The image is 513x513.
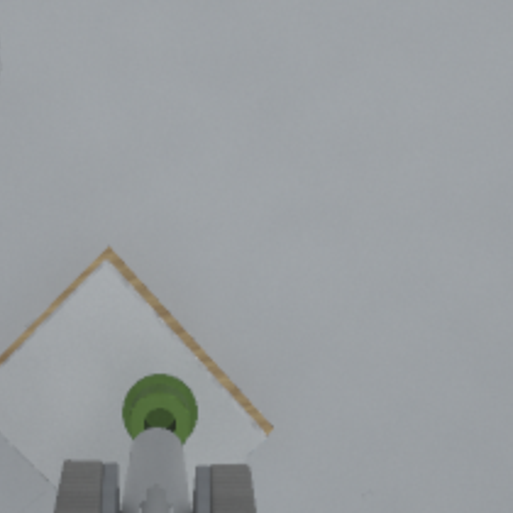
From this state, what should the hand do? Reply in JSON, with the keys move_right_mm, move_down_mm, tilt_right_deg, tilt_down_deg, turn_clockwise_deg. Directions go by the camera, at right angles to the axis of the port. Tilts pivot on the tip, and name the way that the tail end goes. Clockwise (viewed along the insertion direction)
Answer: {"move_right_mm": 0.4, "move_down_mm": 1.5, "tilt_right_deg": 0, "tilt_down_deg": 0, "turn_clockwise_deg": 0}
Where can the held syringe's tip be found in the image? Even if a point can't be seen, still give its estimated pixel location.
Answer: x=157, y=436
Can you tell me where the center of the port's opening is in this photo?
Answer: x=159, y=424
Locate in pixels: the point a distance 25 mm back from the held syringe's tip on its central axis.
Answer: x=156, y=465
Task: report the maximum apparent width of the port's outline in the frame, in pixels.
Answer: 33
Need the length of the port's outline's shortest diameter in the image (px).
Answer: 32
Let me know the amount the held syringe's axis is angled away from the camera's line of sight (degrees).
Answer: 11
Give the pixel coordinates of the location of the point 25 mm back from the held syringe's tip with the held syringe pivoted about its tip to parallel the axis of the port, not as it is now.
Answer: x=156, y=465
